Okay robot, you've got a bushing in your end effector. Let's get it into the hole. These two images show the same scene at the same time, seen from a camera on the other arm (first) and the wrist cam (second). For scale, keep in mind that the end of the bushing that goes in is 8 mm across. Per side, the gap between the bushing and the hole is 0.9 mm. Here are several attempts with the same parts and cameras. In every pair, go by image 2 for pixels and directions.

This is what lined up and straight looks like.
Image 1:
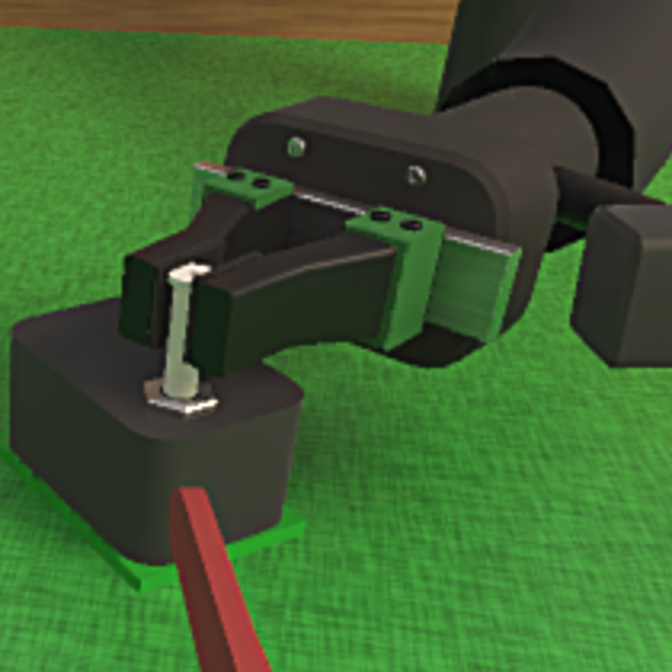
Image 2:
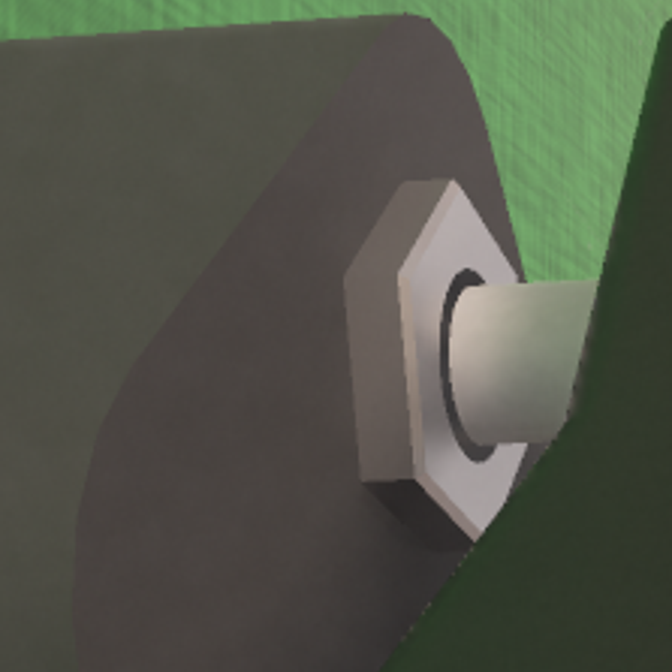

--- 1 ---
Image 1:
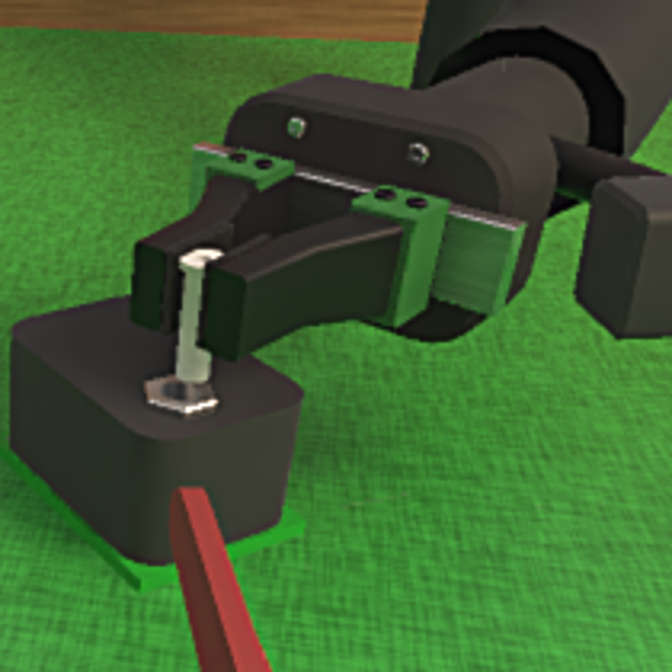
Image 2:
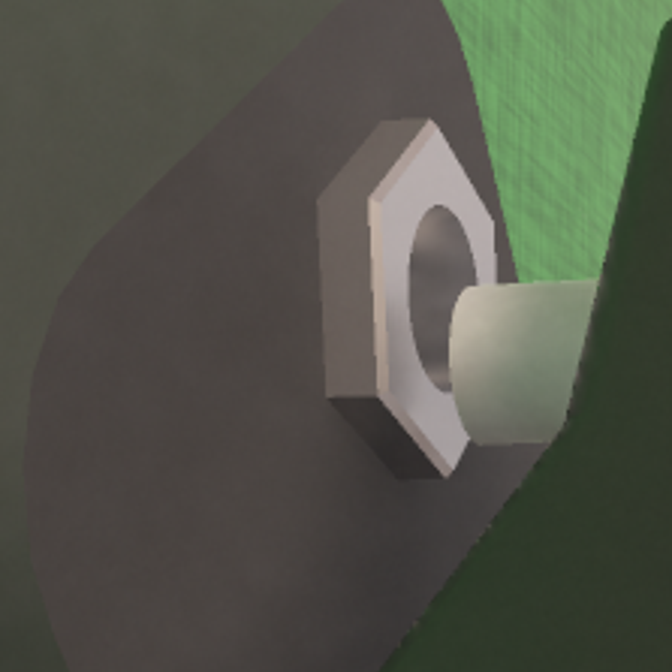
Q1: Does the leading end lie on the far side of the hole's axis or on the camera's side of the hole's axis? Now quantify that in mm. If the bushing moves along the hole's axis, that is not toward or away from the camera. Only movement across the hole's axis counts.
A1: 3 mm to the camera's side
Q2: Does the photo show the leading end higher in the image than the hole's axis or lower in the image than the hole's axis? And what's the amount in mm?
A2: 3 mm lower
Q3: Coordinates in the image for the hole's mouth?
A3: [445, 299]

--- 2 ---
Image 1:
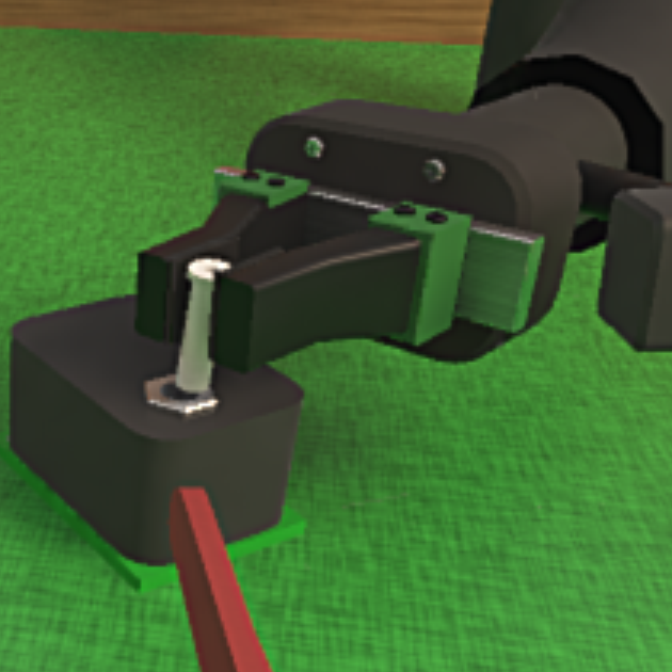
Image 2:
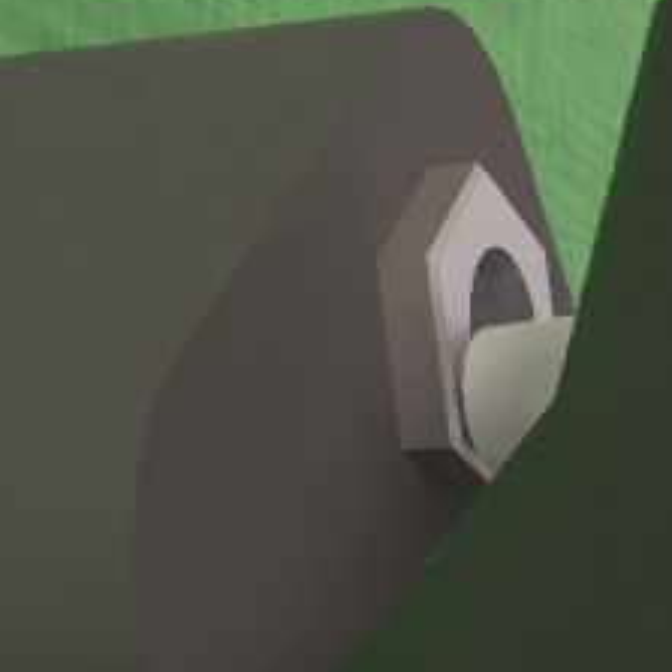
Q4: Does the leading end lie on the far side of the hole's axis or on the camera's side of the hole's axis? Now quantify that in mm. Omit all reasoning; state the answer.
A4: 3 mm to the camera's side
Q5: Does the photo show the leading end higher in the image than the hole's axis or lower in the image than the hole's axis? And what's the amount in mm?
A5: 3 mm lower
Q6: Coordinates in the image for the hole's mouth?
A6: [506, 338]

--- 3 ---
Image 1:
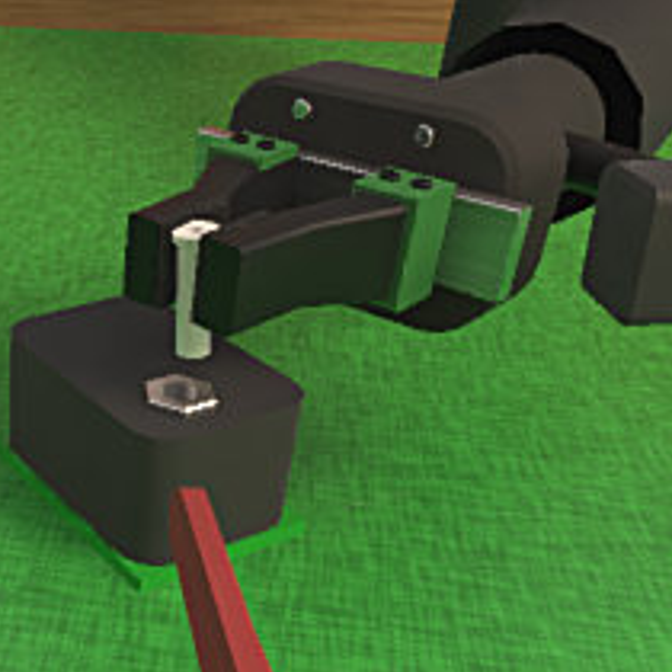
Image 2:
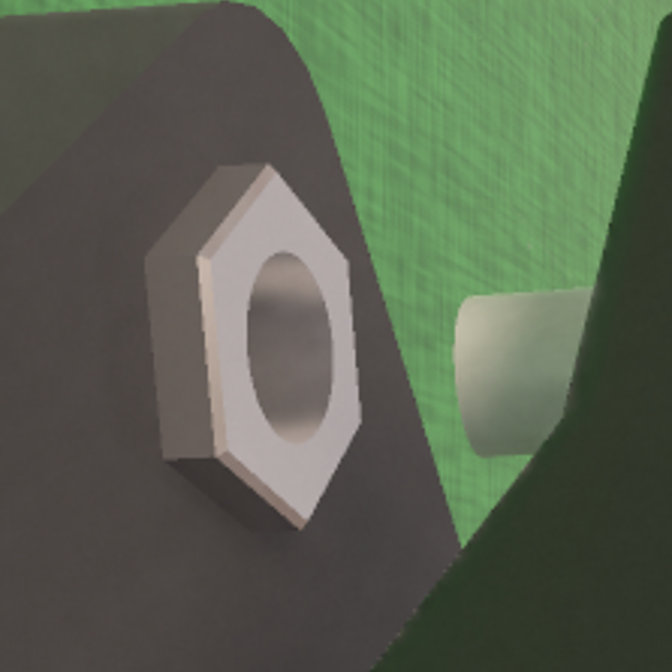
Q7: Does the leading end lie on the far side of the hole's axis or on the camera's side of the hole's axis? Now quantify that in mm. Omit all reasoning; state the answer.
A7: 2 mm to the camera's side
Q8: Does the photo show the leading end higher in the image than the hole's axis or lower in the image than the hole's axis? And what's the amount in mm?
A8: 2 mm lower
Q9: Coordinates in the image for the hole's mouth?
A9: [292, 348]

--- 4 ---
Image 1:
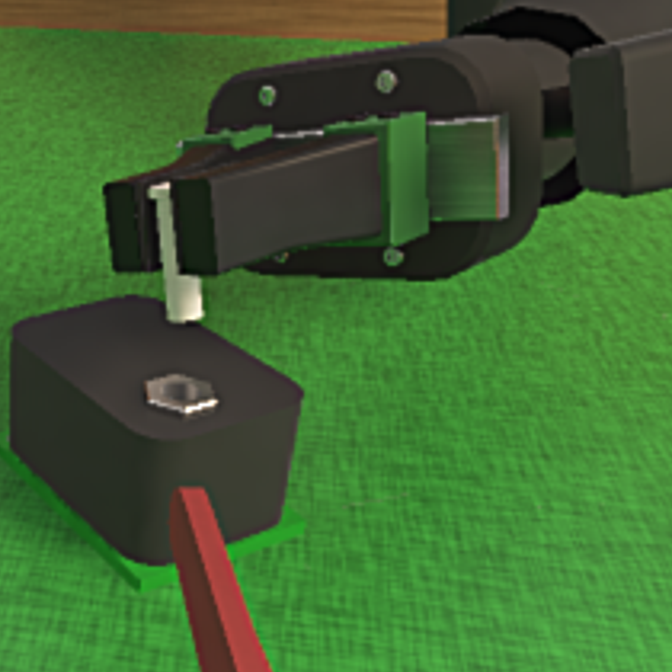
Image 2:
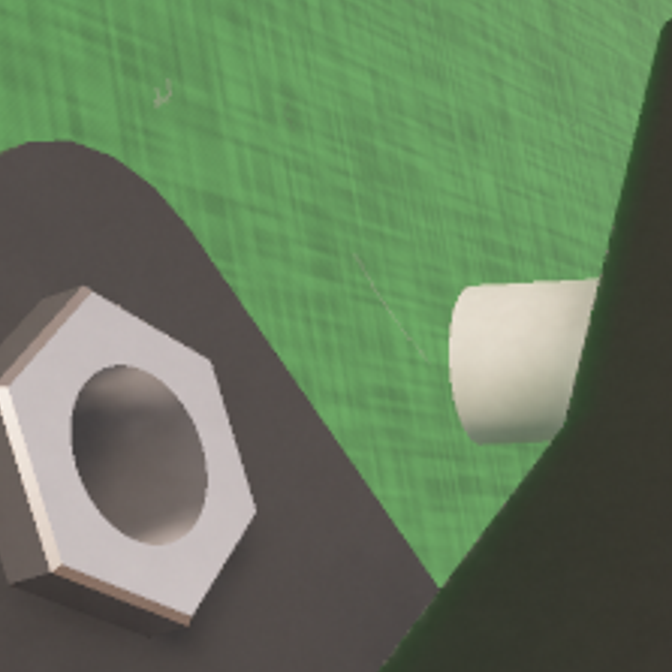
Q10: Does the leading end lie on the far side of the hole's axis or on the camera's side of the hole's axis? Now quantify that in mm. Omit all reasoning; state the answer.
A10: 1 mm to the far side
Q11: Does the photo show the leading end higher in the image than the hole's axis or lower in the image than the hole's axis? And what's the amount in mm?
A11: 1 mm lower
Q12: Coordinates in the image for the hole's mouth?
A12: [142, 454]

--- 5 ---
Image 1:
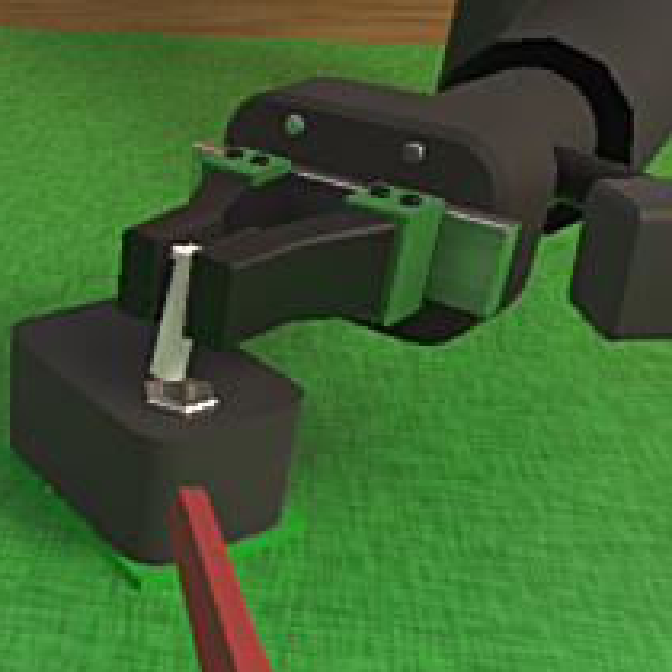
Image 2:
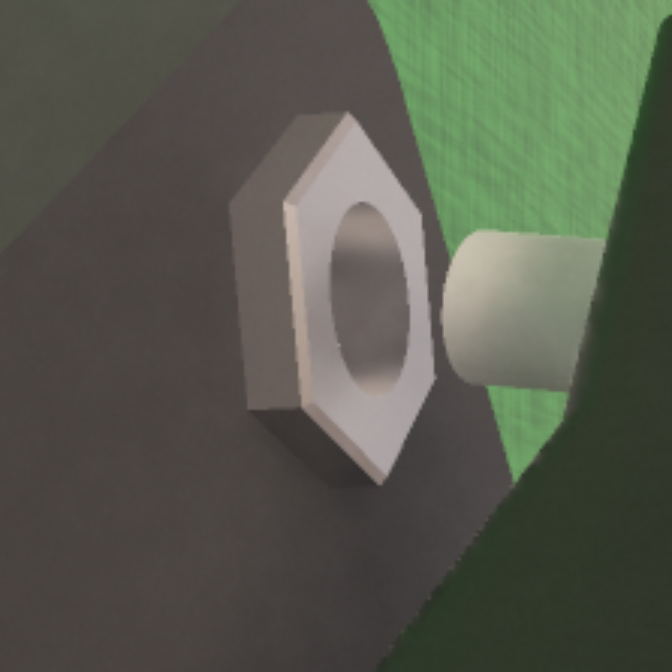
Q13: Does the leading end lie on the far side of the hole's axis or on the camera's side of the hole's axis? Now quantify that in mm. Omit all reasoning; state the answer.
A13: 4 mm to the far side
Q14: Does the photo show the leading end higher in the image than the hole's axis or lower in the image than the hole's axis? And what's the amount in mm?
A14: 1 mm lower
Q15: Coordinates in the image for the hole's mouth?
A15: [371, 300]
